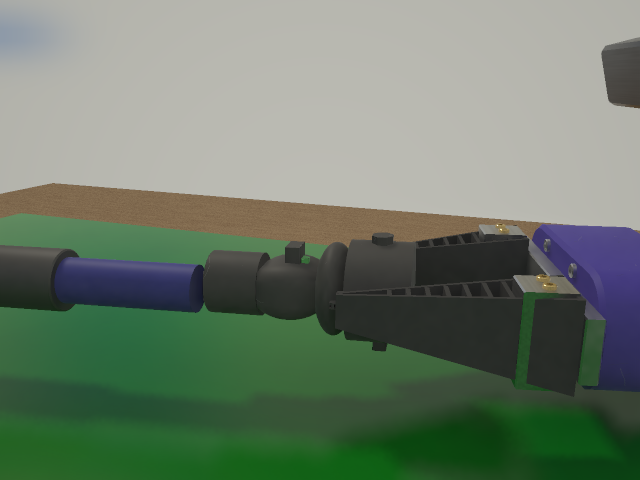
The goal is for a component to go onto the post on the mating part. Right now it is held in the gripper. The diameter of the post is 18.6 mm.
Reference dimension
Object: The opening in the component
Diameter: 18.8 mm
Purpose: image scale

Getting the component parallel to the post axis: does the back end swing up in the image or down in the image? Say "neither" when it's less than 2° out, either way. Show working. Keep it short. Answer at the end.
Leading end at [213, 280]
50 mm back along its center line: [338, 288]
If it were straight, that would be at [338, 288]
The difference has a component of 0.0 px down in the image
At about 2.64 px/mm, that's 0.0 / 2.64 = 0.0 mm
Its back end leans asin(0.0 / 50) = 0° that way
=> neither
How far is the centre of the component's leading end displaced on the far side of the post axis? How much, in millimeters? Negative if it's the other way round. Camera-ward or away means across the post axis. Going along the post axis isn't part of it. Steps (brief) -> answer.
Leading end at [213, 280], post at [198, 288]
Gap along the axis ≈ 3.7 mm
Pushed straight on, it lands at [204, 280]
Its miss has a component of 5.3 px farther from the camera
Scale that way ≈ 0.92 px/mm
Offset = 5.3 / 0.92 = 5.8 mm
=> 5.8
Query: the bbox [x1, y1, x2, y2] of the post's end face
[189, 264, 206, 312]
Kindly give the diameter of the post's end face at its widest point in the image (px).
48 px
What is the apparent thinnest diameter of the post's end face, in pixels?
17 px
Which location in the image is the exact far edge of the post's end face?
[206, 289]
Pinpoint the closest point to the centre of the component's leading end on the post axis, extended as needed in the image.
[207, 289]
